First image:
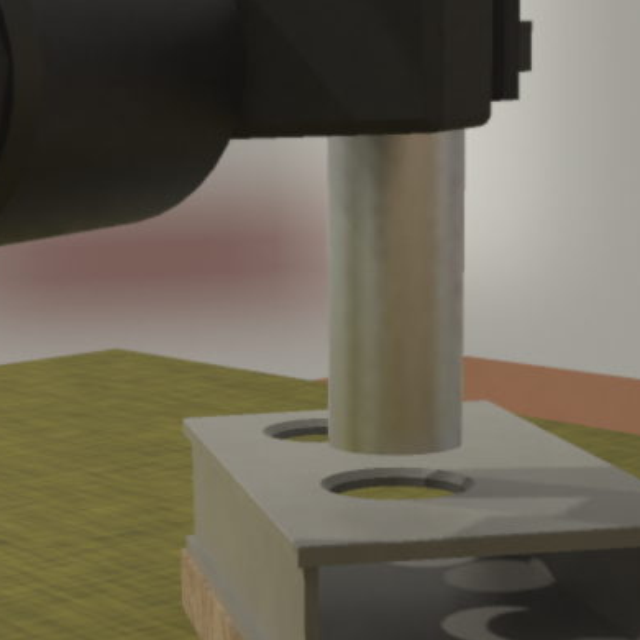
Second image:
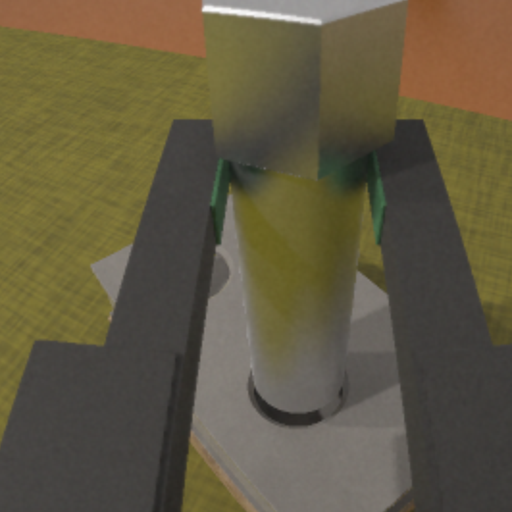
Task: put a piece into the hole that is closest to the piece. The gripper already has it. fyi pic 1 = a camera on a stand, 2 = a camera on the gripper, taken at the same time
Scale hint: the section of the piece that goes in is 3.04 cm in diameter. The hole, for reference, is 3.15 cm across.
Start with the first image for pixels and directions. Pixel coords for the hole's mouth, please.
[396, 482]
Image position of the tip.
[394, 443]
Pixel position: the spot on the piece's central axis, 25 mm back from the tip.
[395, 336]
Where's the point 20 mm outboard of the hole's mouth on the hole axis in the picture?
[396, 399]
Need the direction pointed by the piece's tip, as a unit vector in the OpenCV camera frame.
[0.04, 0.98, 0.20]
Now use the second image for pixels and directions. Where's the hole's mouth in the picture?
[298, 384]
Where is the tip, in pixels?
[298, 373]
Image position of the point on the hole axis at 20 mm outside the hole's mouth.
[298, 354]
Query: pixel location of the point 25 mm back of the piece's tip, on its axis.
[298, 330]
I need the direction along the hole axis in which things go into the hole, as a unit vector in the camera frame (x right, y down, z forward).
[0.00, 0.80, 0.60]
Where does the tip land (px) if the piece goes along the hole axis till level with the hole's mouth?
[298, 387]
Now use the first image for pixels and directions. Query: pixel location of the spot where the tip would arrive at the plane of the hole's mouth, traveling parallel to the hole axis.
[395, 483]
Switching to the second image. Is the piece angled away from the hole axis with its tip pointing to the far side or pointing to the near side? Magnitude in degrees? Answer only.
1 deg to the near side
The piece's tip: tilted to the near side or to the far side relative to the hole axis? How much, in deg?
1 deg to the near side
